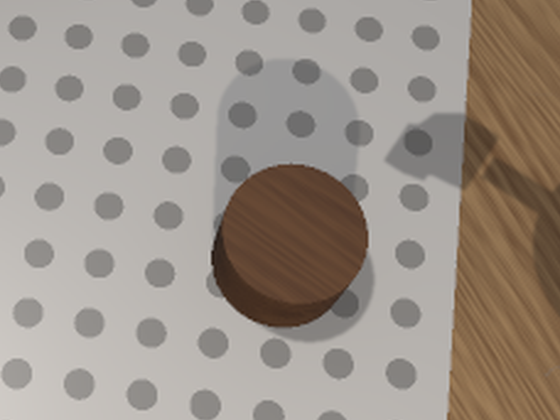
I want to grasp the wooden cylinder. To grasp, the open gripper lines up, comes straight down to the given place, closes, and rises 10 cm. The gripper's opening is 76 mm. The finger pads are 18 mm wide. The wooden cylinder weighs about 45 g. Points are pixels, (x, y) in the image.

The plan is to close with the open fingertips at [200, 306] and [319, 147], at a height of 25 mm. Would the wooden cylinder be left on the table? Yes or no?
No
